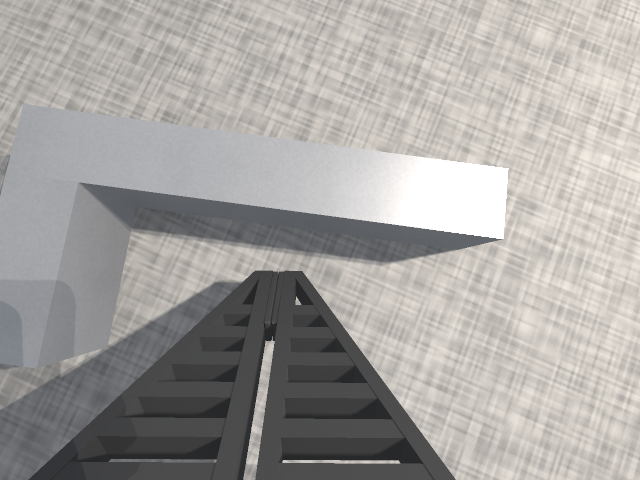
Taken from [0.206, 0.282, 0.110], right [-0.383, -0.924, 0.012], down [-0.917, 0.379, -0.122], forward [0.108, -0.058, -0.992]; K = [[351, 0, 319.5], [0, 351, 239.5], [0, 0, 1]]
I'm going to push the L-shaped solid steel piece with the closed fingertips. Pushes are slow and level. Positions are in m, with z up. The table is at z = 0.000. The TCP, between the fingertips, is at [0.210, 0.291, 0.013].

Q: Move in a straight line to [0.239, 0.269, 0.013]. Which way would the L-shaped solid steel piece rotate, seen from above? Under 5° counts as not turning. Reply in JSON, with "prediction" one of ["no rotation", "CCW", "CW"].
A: {"prediction": "CCW"}

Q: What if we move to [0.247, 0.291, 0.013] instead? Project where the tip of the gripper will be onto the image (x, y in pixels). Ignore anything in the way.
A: [231, 159]

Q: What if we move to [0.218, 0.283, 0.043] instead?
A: [289, 222]
